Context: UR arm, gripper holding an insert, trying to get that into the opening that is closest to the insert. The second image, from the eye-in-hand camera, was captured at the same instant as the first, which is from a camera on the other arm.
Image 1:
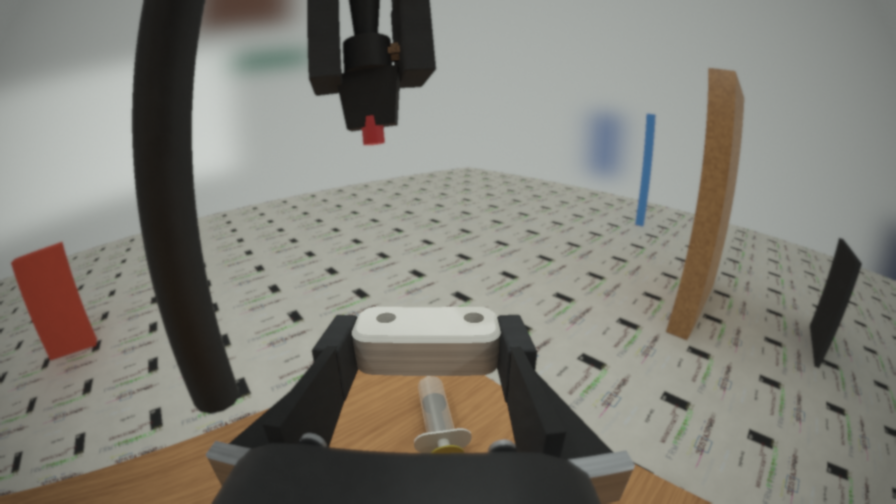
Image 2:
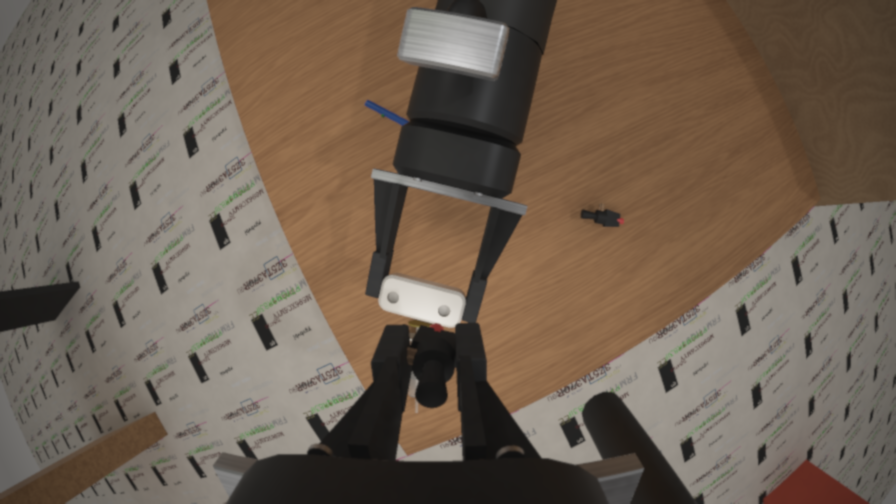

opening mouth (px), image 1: [386, 317]
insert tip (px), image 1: [374, 144]
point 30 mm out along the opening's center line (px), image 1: [379, 237]
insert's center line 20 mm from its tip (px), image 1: [368, 78]
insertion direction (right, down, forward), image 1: [0.01, 0.94, 0.35]
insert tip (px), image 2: [436, 329]
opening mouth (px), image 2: [444, 311]
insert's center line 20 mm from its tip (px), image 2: [434, 351]
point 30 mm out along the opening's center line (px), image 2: [440, 323]
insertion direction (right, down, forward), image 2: [0.05, -0.05, 1.00]
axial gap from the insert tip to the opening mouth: 0.0605 m
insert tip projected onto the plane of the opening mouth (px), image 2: [444, 302]
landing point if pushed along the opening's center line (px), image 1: [386, 325]

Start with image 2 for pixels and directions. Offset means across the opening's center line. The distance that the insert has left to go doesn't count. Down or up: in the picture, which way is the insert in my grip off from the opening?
up

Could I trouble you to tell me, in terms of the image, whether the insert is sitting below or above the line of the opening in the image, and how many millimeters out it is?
Above, 5.1 mm

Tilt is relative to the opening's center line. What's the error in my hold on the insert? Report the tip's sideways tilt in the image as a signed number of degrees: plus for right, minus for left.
-3°

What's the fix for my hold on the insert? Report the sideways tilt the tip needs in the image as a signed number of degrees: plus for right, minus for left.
3°

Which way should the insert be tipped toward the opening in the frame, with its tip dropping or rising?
dropping

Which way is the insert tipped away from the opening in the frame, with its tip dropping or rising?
rising
